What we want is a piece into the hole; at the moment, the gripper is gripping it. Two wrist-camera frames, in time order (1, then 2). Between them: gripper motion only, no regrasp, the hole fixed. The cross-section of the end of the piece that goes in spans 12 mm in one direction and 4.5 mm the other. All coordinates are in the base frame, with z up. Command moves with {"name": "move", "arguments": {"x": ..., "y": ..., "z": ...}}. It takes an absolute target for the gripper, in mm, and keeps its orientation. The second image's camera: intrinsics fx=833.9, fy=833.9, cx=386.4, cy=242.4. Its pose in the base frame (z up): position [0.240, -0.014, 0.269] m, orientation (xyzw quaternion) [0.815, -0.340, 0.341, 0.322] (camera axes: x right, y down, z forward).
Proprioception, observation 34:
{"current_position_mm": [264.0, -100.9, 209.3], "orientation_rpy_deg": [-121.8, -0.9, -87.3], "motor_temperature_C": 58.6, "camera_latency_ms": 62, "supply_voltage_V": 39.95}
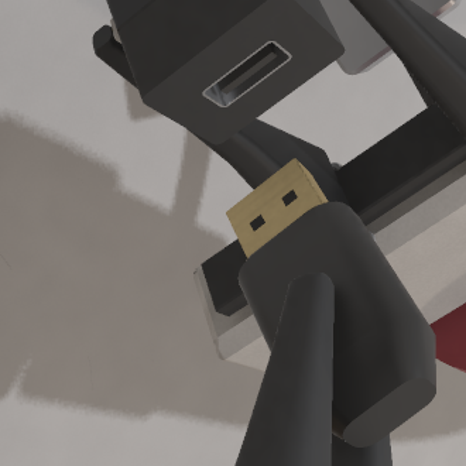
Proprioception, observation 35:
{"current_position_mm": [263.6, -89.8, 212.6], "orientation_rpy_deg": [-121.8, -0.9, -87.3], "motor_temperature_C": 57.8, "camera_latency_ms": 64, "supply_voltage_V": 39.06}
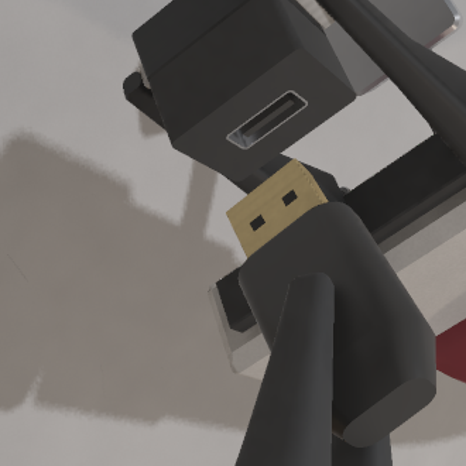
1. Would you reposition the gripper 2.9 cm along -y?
{"name": "move", "arguments": {"x": 263.6, "y": -118.8, "z": 212.6}}
